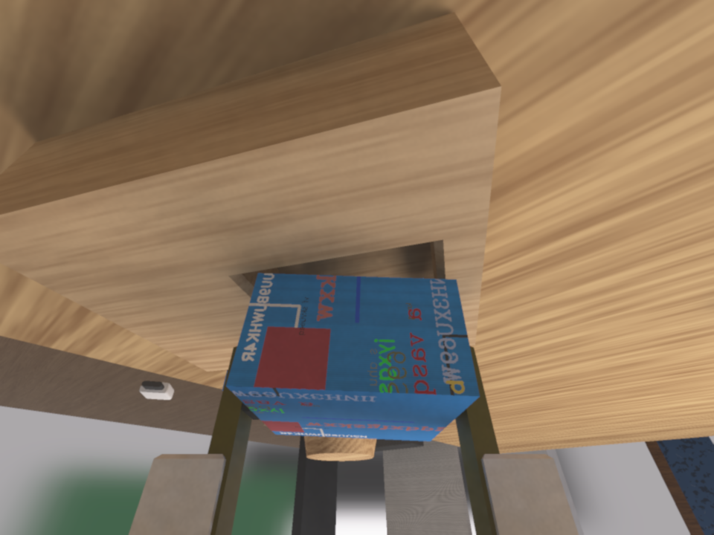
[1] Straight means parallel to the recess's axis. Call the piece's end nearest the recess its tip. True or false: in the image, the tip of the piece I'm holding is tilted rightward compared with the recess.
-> True
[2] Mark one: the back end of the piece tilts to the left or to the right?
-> left
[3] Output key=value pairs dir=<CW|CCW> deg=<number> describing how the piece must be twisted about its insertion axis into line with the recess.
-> dir=CCW deg=15
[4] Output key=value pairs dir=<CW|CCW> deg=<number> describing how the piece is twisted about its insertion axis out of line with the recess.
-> dir=CW deg=15
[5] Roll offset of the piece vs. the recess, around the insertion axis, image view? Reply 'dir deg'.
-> cw 15
